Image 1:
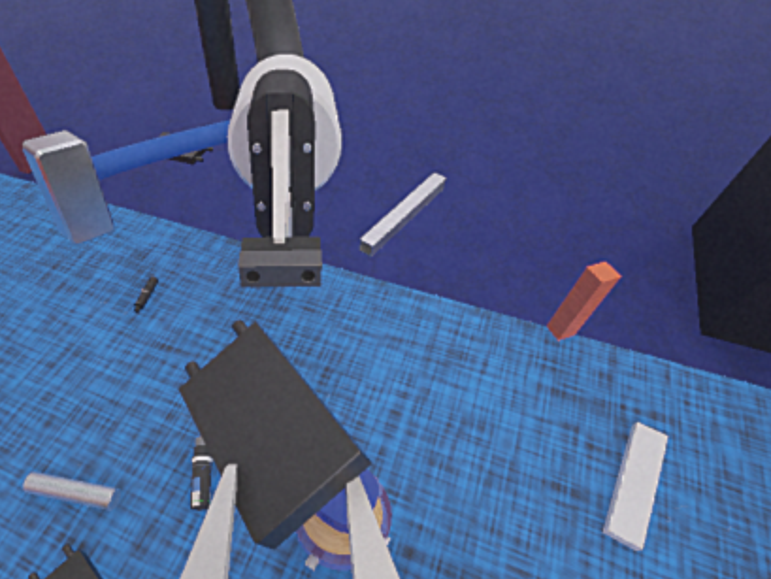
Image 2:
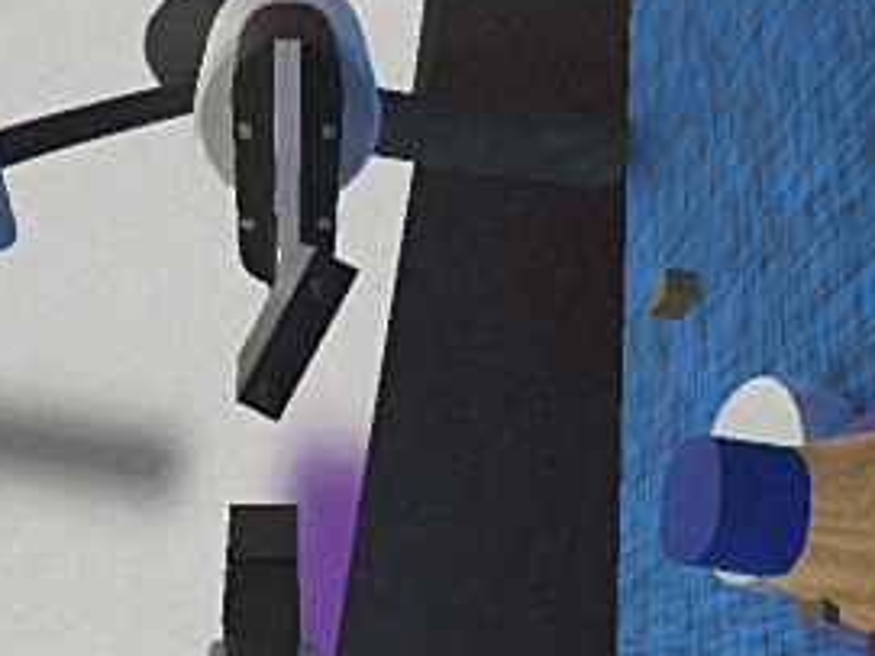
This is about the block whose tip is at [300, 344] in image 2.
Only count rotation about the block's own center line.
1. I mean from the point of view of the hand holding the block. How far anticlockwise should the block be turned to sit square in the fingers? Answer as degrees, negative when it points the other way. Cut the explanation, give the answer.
-29

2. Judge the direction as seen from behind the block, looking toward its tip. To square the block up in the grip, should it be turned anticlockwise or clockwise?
clockwise

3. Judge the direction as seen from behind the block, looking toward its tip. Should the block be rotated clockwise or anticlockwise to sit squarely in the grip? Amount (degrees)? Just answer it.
clockwise, 29°

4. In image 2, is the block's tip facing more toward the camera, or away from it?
toward

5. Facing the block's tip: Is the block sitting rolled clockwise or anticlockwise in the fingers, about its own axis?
clockwise

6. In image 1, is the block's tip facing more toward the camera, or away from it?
away
